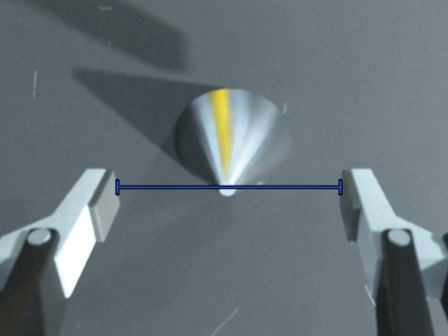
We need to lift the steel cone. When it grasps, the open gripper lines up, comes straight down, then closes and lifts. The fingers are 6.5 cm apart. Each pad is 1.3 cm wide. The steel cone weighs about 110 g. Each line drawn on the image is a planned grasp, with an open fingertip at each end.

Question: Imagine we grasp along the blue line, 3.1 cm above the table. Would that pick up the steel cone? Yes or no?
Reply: No
